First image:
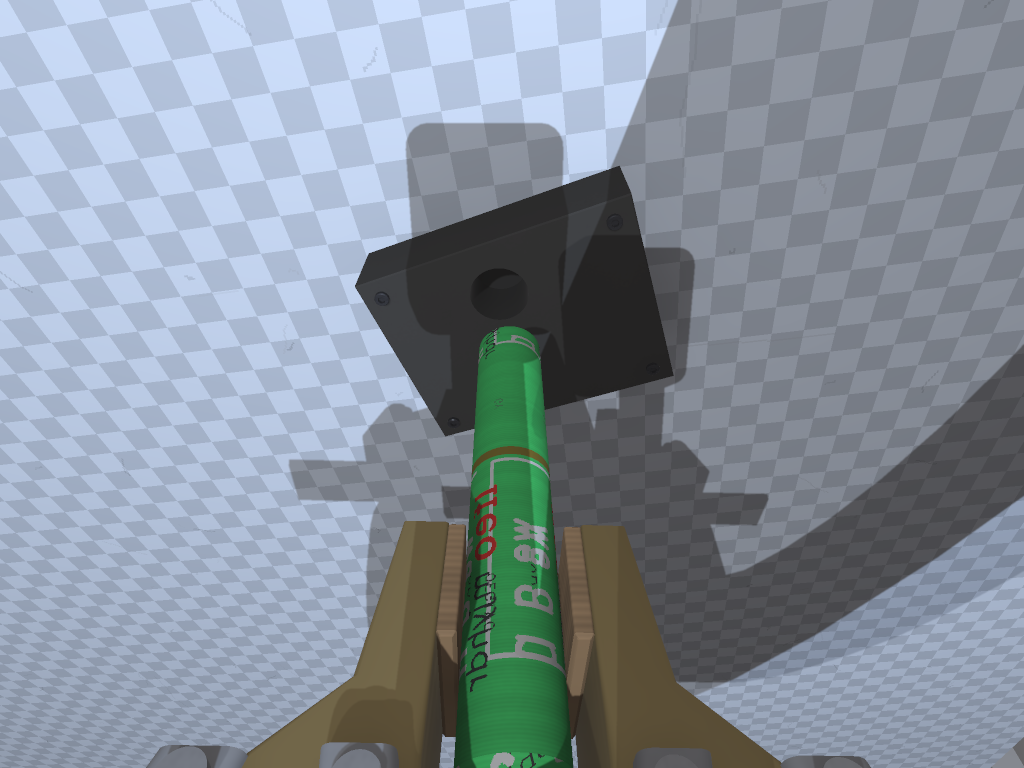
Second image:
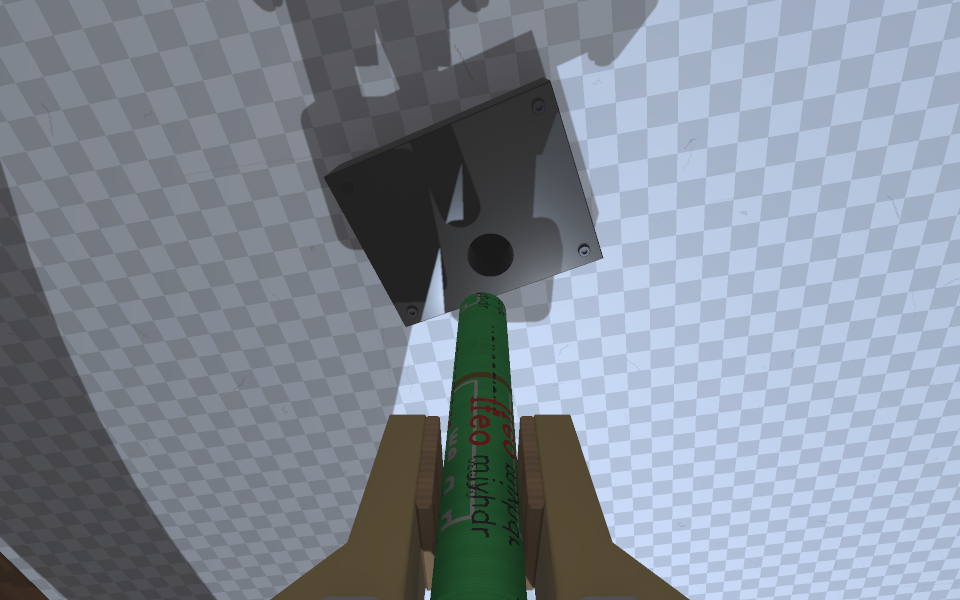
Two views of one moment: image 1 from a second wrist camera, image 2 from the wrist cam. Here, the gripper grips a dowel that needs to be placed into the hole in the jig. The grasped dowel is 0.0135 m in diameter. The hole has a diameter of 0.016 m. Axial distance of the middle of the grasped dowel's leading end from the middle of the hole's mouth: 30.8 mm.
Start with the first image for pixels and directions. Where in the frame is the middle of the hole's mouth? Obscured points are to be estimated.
(499, 294)
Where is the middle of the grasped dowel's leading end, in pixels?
(509, 348)
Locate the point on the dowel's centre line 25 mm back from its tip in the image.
(510, 423)
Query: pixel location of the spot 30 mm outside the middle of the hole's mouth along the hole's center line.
(497, 361)
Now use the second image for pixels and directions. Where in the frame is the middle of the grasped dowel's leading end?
(482, 310)
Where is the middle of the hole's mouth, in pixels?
(490, 255)
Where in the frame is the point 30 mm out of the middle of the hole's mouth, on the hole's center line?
(492, 295)
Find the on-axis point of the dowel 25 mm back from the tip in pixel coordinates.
(482, 361)
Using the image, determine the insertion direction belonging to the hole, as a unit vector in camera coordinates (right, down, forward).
[0.00, -0.47, 0.89]
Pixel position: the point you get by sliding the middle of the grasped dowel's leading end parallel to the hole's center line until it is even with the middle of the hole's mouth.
(482, 267)
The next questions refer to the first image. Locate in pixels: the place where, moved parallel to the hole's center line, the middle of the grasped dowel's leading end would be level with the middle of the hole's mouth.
(509, 280)
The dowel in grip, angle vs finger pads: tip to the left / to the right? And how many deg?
1 degree left
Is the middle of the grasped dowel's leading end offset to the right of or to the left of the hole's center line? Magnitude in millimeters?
3 mm right
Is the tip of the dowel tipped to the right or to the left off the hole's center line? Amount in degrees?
0 degrees
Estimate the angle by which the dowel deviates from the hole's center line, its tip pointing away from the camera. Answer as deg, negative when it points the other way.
1
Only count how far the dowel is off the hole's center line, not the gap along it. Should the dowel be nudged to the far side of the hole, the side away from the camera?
Yes
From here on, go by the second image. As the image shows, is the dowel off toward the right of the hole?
No
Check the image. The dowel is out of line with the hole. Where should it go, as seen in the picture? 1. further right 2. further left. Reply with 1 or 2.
1
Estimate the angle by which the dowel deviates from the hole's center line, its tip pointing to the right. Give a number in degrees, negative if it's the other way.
0
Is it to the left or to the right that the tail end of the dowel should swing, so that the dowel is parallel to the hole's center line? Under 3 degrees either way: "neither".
neither
